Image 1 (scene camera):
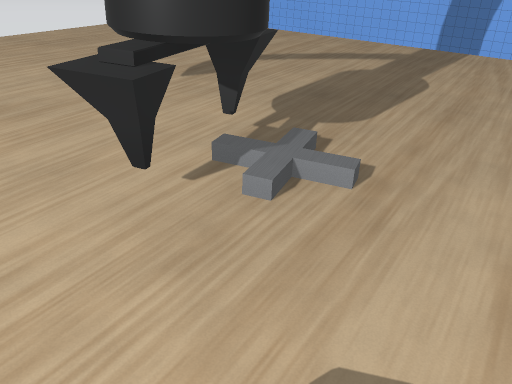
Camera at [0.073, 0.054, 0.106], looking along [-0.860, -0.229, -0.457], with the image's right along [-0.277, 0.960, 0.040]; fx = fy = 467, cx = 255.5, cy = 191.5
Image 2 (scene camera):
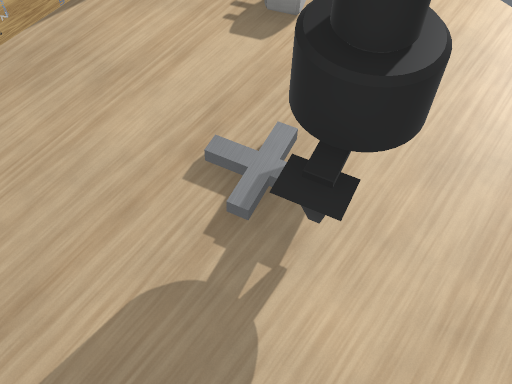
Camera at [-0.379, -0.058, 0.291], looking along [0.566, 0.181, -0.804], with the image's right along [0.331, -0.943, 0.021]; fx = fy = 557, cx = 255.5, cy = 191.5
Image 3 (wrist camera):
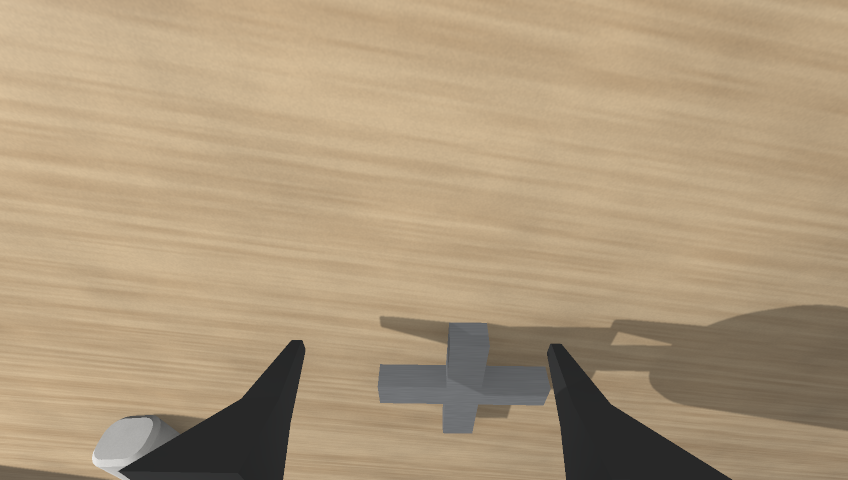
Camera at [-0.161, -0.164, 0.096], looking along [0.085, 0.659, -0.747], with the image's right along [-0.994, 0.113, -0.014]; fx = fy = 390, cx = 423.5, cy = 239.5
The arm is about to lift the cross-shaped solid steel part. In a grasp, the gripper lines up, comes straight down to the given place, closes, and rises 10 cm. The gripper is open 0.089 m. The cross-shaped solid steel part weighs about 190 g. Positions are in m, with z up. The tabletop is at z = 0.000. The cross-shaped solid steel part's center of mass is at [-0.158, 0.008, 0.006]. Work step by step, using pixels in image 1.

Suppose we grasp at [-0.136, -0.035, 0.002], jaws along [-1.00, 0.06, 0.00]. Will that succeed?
Open fingertips: [152, 206] and [228, 141]
Their height above the table: 0.002 m
Way in: clear.
The fingers overlap it by 0.009 m from their tips.
They meet a corner or a slope.
That's too steep for friction to hold.
Answer: No.
